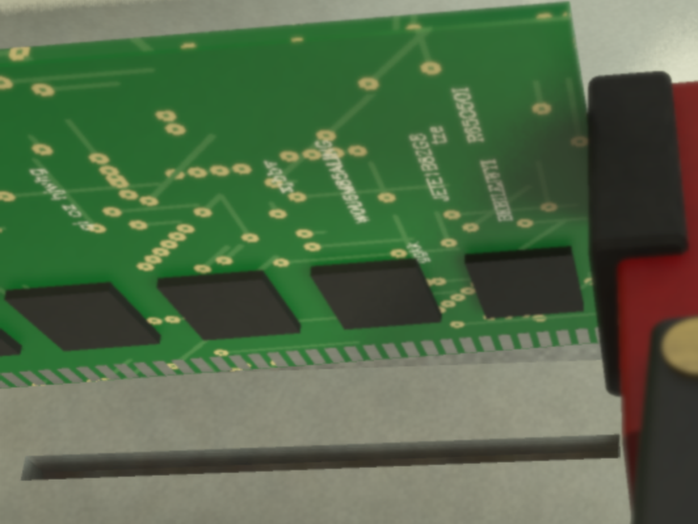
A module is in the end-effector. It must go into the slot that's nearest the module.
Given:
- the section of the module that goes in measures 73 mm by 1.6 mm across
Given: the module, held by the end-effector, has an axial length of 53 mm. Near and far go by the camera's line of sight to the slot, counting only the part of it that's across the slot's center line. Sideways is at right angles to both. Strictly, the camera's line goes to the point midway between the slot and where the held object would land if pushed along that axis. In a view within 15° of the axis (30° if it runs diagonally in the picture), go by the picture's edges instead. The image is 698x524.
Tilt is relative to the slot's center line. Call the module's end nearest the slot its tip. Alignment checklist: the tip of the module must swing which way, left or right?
left
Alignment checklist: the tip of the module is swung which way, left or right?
right
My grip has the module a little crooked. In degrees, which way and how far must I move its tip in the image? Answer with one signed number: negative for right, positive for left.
6°
